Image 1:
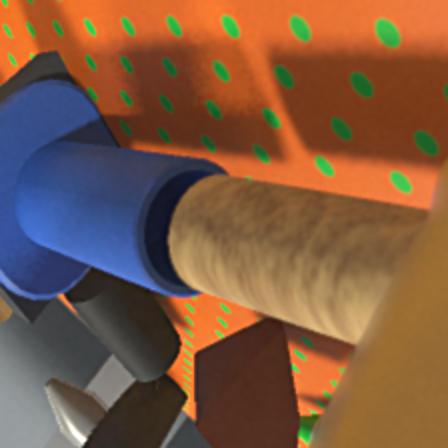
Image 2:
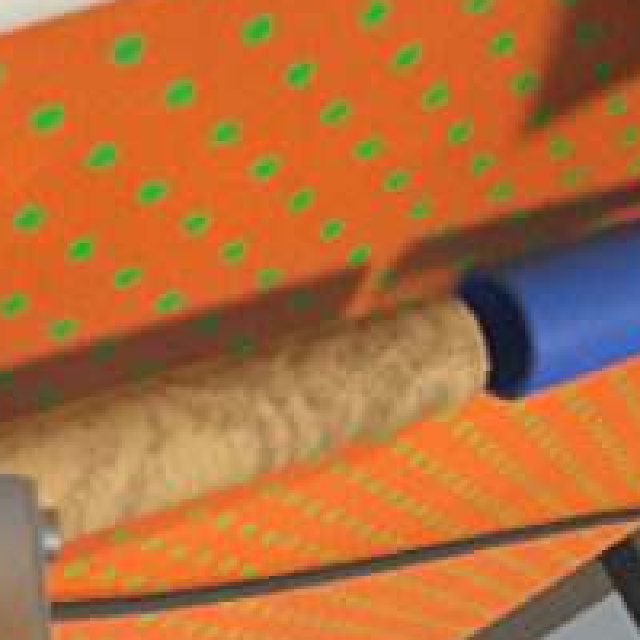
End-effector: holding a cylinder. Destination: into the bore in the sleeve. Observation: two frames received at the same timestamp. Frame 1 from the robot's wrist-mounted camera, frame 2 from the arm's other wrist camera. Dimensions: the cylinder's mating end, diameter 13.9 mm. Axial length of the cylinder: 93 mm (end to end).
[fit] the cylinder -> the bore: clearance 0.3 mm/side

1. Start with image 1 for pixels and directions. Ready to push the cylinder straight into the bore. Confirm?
Yes. It's lined up and straight, so push it straight in.
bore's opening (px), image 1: (192, 228)
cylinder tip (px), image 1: (217, 233)
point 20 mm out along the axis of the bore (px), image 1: (283, 251)
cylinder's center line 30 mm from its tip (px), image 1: (383, 275)
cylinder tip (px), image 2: (451, 346)
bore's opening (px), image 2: (490, 334)
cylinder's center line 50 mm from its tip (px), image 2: (76, 469)
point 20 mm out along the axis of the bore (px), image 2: (359, 377)
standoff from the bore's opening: 0.0062 m
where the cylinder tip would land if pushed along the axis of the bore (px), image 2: (490, 334)
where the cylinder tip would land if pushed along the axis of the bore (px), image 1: (192, 227)
